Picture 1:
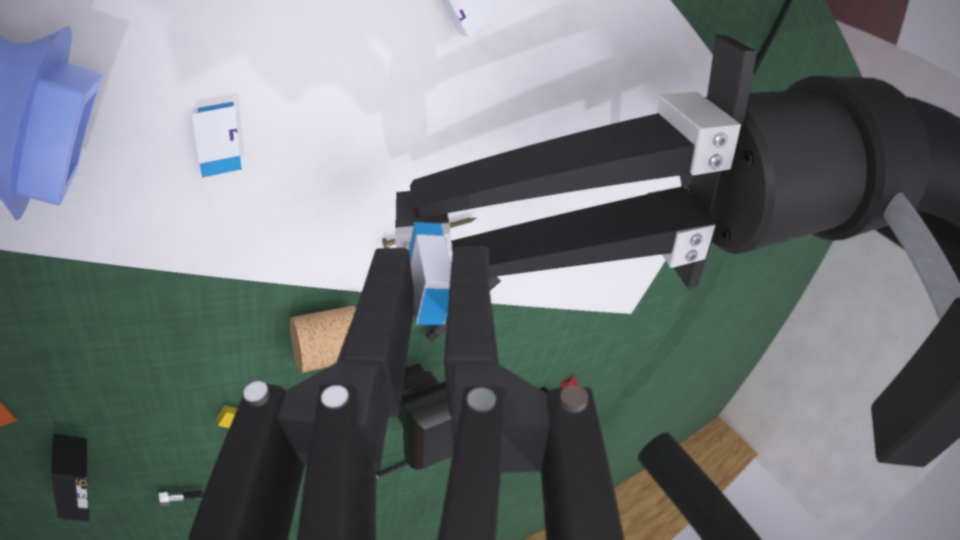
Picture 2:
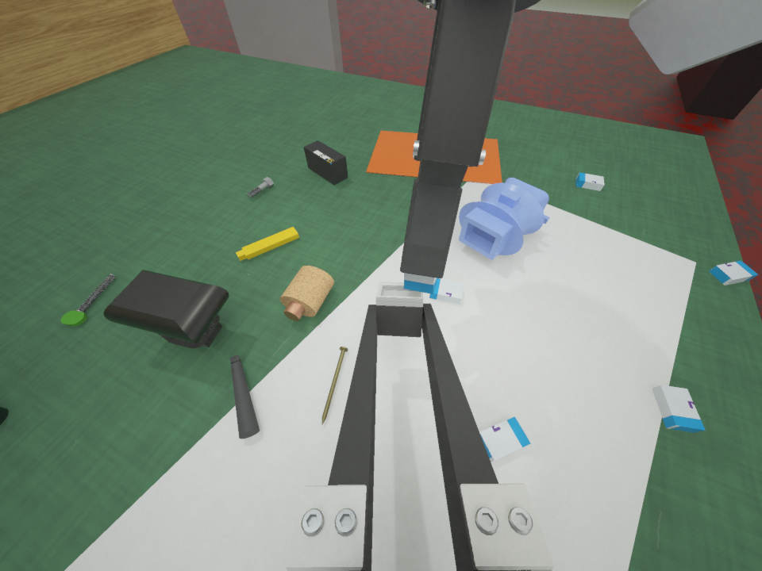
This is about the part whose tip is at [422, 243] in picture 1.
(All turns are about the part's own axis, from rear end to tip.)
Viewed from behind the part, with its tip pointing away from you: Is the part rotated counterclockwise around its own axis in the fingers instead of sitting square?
No
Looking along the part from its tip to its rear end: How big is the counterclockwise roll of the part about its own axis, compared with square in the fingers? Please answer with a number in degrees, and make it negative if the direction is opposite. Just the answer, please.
15
